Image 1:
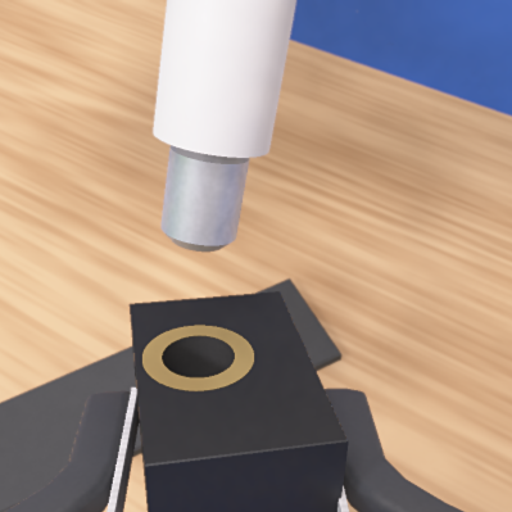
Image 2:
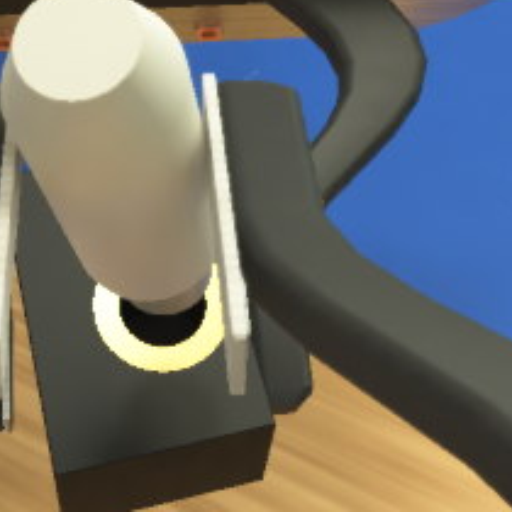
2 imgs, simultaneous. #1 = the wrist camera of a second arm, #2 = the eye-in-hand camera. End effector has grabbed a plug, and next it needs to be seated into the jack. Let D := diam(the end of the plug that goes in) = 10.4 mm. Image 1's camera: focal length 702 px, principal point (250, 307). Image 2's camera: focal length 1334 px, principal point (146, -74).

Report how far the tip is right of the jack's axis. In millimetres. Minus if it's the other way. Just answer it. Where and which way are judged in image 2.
0

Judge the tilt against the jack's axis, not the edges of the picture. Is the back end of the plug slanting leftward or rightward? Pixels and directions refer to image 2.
It slants leftward.

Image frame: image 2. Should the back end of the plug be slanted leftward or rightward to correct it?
It should be slanted rightward.

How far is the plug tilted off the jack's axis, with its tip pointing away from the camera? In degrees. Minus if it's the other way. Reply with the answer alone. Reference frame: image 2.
6

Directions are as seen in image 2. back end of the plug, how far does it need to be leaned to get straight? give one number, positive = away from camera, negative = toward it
+6°

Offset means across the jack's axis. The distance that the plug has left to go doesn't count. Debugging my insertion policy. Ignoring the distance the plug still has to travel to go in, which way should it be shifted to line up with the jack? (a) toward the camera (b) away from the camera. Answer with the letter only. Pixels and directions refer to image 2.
b
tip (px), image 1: (197, 241)
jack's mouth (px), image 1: (198, 356)
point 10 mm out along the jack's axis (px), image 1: (197, 297)
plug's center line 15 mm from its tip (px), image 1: (212, 132)
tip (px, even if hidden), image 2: (166, 271)
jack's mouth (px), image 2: (162, 303)
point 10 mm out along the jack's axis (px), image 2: (163, 268)
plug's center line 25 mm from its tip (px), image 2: (132, 184)
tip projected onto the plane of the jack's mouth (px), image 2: (164, 331)
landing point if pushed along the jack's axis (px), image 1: (199, 342)

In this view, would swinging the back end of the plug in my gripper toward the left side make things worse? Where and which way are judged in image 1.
No

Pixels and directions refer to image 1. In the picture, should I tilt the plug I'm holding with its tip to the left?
No
